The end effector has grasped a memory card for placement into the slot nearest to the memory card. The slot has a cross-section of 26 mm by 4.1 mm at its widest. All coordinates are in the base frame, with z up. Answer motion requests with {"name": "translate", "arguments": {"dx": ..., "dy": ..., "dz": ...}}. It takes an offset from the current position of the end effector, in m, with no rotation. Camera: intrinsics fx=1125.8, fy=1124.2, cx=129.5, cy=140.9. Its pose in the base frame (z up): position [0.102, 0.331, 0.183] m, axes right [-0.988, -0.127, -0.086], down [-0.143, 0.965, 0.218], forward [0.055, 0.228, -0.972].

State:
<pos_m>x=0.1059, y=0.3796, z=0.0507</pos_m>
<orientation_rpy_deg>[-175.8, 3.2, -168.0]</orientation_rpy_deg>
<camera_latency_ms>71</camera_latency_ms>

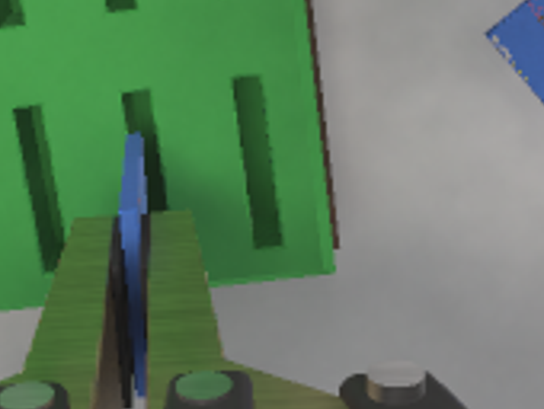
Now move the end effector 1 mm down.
{"name": "translate", "arguments": {"dx": 0.0000, "dy": 0.0000, "dz": -0.0010}}
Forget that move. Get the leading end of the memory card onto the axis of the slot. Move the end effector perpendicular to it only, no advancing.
{"name": "translate", "arguments": {"dx": -0.0005, "dy": -0.0048, "dz": 0.0004}}
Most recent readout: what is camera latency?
71 ms
